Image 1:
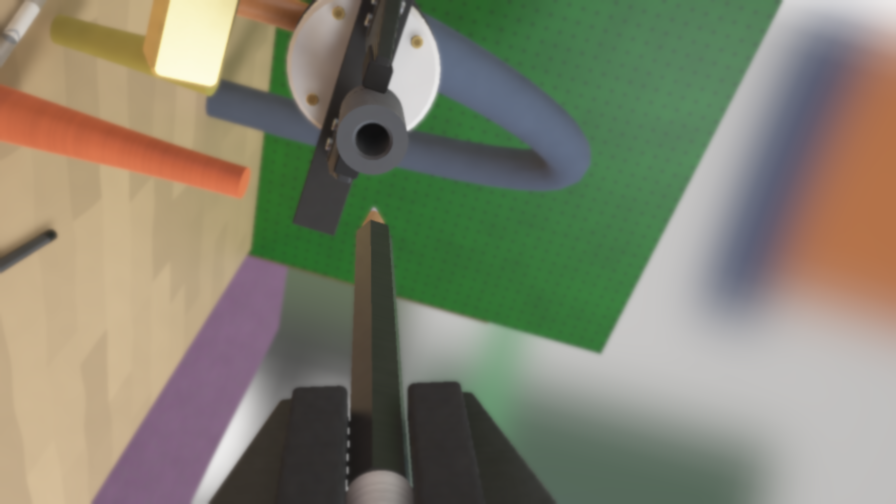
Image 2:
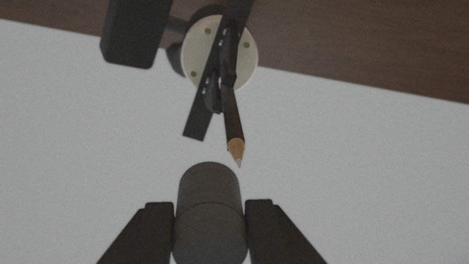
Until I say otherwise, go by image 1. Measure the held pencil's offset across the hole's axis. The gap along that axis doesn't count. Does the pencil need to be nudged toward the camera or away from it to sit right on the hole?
Toward it
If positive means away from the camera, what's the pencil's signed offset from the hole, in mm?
+11.9 mm
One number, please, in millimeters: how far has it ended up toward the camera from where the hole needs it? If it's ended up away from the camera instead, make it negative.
-11.9 mm
